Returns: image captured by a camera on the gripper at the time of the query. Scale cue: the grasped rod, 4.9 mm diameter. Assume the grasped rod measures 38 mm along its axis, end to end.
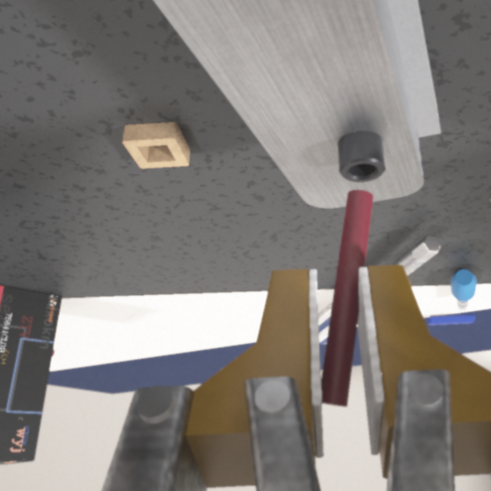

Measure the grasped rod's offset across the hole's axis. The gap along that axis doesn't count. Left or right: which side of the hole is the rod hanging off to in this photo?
left

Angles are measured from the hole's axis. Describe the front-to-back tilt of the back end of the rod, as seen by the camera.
Leaning away from the camera

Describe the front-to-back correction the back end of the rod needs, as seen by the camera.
Leaning toward the camera

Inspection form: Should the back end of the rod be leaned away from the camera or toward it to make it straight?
The back end should be leaned 3° toward the camera.

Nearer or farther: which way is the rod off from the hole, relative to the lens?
Nearer

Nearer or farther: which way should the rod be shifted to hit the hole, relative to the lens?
Farther

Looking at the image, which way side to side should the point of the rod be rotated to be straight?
Left
